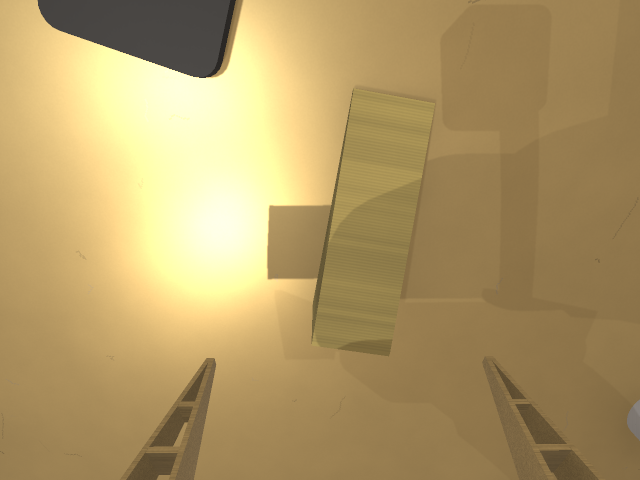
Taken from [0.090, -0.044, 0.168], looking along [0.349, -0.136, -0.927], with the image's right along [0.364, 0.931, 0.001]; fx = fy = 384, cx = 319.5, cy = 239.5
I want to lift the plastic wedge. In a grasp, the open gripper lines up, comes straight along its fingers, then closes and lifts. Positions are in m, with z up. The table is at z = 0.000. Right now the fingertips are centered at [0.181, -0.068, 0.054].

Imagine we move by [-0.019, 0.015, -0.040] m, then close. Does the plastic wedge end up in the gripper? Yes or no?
Yes

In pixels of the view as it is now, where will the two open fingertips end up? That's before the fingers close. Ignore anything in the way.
[249, 257] and [472, 256]

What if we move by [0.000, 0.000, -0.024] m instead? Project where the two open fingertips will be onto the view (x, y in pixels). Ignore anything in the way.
[229, 323] and [460, 321]

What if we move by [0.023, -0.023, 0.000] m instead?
[191, 422] and [439, 420]
